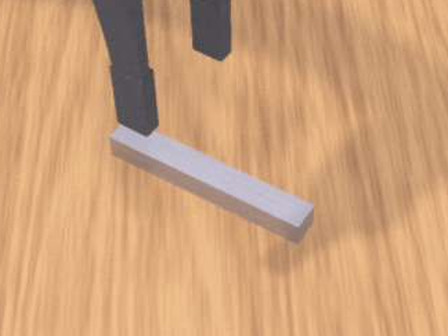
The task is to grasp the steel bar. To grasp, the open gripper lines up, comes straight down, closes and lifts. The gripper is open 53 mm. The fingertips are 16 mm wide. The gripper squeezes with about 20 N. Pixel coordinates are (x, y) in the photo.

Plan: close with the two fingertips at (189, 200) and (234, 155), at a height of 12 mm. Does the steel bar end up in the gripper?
Yes
